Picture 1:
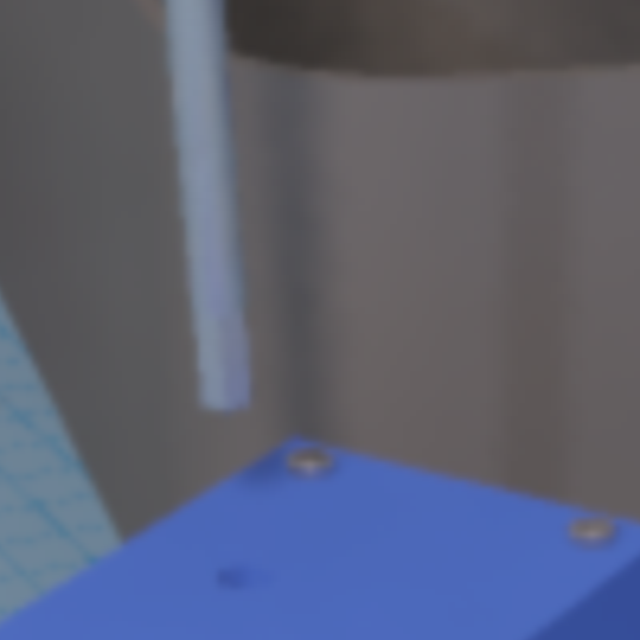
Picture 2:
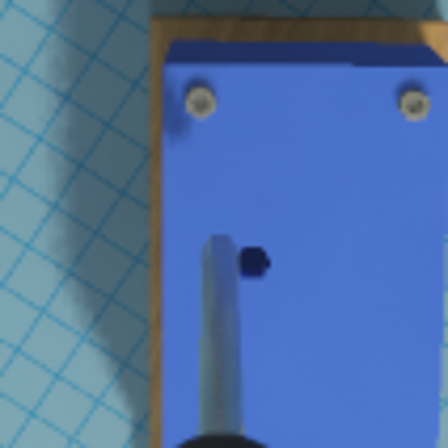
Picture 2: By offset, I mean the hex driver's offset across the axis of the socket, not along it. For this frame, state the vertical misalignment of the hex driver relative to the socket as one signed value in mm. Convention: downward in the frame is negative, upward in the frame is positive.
+5.5 mm

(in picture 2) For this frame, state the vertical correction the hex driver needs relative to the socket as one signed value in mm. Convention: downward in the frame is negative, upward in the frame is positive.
-5.5 mm

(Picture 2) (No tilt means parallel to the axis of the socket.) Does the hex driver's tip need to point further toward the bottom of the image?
Yes

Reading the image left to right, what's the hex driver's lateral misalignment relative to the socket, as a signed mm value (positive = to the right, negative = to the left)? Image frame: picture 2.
-4.8 mm

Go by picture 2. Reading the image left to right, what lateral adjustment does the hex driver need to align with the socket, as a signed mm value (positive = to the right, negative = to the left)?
+4.8 mm
